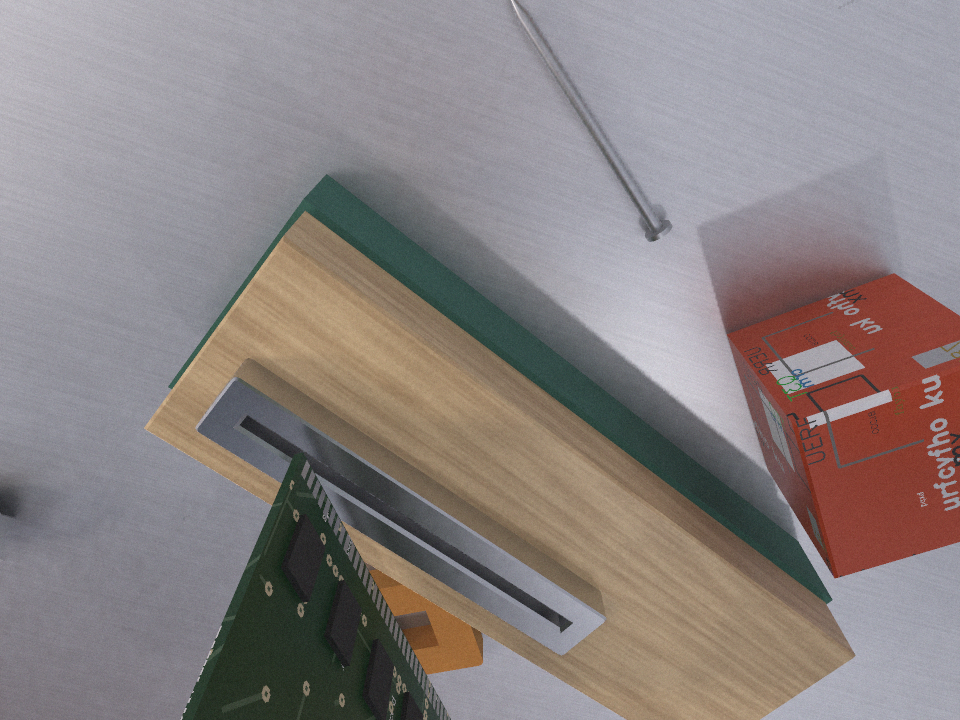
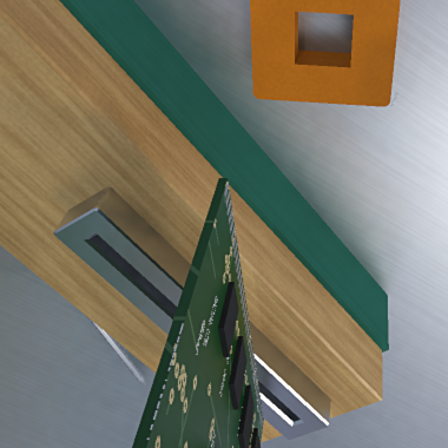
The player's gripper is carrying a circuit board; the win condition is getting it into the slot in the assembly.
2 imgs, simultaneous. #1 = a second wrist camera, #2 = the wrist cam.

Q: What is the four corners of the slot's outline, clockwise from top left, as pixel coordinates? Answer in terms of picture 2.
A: [90, 243], [98, 238], [299, 420], [291, 423]
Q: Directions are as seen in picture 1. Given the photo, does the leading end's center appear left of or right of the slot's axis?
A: left
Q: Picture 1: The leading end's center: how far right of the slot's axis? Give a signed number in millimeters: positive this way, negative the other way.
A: -4.1
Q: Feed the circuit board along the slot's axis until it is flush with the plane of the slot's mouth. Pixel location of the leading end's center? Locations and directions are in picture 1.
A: [383, 593]
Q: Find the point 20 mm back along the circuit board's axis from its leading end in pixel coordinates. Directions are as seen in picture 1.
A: [363, 702]
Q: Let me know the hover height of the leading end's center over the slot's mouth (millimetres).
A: 2.1 mm
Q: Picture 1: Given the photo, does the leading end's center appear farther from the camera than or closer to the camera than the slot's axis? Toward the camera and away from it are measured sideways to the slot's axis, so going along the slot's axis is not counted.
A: farther
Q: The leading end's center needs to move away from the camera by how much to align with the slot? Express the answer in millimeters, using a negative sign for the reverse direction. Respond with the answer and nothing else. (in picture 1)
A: -14.9
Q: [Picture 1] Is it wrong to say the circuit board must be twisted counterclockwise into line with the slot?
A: No
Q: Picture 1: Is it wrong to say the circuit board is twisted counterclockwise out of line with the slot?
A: Yes
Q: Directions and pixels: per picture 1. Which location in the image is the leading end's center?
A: [382, 601]
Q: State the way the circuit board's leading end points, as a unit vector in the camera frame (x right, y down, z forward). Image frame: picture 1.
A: [0.03, -0.48, 0.88]
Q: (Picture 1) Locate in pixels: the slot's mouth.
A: [416, 532]
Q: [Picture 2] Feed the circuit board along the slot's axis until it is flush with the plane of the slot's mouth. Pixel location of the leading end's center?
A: [246, 305]
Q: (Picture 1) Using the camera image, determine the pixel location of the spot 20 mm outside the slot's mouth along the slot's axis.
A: [404, 622]
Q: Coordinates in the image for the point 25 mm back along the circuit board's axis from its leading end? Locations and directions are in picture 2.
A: [222, 426]
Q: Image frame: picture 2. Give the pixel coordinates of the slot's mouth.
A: [204, 340]
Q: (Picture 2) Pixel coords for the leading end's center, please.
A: [244, 313]
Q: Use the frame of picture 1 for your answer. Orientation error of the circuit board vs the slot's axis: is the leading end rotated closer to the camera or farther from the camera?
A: closer
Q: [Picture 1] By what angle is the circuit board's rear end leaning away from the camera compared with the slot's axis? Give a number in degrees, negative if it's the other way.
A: 3
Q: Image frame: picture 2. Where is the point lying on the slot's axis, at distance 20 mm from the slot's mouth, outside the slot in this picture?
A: [180, 426]
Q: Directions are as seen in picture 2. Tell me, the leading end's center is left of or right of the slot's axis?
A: right
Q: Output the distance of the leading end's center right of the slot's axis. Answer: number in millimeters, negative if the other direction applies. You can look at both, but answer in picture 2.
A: 6.8
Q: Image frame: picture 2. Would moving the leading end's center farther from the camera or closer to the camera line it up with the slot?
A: farther
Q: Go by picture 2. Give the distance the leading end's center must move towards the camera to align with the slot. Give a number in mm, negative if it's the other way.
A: -13.9
